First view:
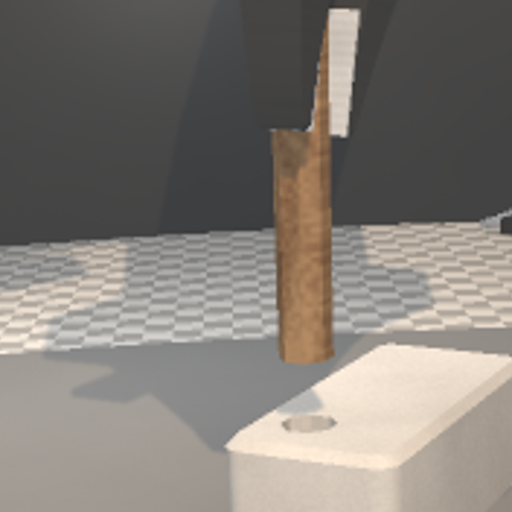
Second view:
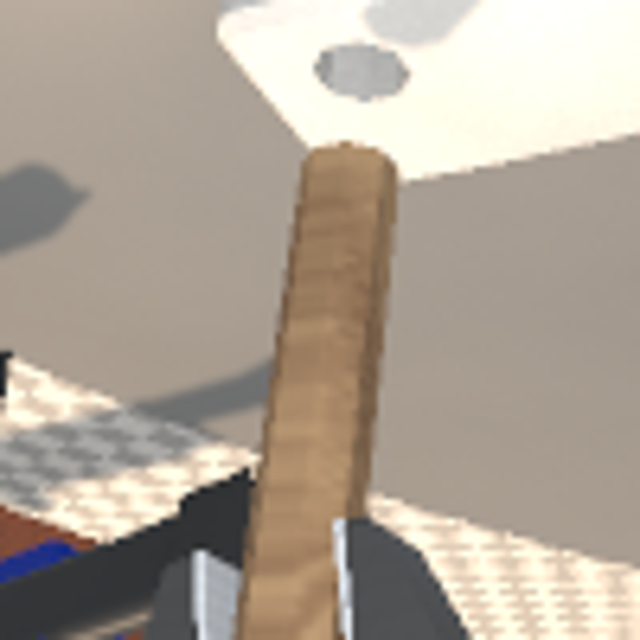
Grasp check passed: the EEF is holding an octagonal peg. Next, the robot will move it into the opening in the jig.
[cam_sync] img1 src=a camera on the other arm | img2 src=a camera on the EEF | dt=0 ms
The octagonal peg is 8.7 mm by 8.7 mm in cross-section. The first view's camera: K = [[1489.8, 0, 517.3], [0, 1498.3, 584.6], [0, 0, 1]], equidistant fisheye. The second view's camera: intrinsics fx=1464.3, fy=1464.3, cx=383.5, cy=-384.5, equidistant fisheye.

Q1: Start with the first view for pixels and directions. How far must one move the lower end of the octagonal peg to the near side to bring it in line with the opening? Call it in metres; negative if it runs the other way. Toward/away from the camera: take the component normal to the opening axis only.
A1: 0.0001

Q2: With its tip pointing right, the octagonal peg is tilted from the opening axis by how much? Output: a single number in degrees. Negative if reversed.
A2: -0.2

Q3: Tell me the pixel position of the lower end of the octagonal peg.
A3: (306, 356)

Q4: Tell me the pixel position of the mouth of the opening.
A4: (308, 423)

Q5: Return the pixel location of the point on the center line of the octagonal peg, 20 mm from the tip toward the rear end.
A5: (303, 241)

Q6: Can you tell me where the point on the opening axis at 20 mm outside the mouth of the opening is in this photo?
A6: (304, 310)

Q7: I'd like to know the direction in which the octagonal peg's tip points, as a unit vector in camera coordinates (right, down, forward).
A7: [-0.02, 0.91, 0.41]

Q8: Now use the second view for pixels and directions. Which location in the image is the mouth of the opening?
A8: (361, 72)

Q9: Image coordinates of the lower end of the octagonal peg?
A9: (350, 168)

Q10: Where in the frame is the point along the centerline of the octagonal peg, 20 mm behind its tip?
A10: (328, 351)

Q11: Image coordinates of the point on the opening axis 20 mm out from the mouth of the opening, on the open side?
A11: (340, 239)

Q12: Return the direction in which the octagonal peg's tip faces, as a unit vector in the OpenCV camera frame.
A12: [0.08, -0.57, 0.82]

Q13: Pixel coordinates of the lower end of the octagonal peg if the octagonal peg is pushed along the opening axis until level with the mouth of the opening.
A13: (362, 72)

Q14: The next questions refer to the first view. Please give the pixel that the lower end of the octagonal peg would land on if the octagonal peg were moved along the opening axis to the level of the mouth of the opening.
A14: (308, 423)

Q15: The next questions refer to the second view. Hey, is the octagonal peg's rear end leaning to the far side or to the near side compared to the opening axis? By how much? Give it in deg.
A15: 0.2° to the far side
